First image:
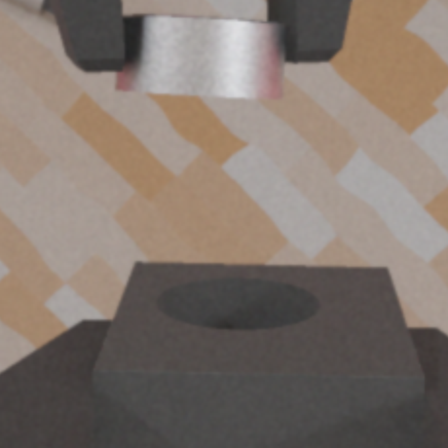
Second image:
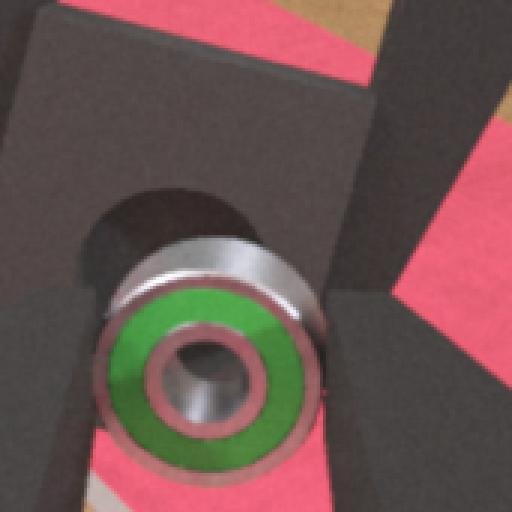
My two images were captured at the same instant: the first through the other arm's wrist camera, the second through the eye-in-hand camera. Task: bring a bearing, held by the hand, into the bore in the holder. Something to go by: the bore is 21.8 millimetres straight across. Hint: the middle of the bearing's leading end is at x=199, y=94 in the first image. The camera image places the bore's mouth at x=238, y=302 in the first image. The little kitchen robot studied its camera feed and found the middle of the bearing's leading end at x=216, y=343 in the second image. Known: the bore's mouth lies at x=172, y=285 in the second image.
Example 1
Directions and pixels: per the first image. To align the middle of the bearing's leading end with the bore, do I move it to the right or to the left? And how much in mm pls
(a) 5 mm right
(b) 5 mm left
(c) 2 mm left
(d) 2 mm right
a
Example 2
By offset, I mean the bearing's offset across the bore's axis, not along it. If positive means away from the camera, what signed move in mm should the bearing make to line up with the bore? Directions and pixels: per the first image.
+2 mm
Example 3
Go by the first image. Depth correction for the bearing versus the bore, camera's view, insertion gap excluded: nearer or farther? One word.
farther
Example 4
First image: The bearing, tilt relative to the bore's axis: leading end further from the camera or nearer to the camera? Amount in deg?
nearer, 8.2 degrees
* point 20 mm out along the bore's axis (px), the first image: x=241, y=154
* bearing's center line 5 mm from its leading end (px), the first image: x=201, y=54
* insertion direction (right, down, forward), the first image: [-0.03, 0.96, 0.26]
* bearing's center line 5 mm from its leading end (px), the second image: x=210, y=364
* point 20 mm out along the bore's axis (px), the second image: x=160, y=329
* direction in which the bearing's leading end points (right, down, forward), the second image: [0.08, -0.28, 0.96]
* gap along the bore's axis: 28 mm
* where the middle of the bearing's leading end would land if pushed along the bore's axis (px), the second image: x=225, y=280
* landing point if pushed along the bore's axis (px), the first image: x=197, y=306
